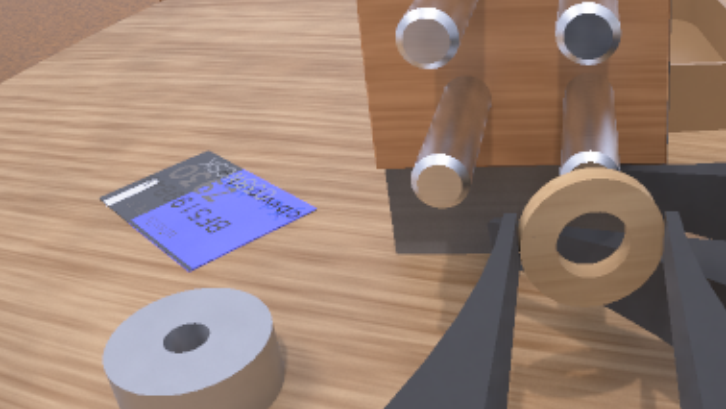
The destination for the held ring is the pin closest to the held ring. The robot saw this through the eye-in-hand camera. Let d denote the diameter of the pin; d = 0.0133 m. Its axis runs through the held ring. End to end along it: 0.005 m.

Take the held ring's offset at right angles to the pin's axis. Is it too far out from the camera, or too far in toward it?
Too far out from the camera, 4.7 mm.
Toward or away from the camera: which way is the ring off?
Away from the camera
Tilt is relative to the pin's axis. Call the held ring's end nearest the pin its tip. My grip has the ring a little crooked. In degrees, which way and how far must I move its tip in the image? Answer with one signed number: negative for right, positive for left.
-10°
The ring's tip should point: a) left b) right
b
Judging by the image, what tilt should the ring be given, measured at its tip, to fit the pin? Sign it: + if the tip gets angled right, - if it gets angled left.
10°
